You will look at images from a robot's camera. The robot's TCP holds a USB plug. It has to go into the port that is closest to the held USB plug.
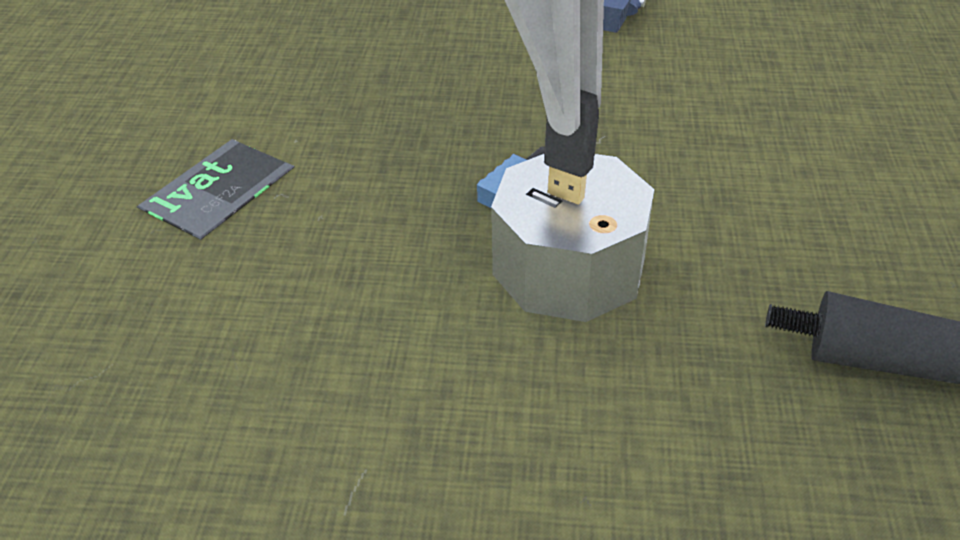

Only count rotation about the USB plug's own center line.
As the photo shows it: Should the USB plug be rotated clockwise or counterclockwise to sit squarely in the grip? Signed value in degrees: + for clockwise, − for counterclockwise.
5.3
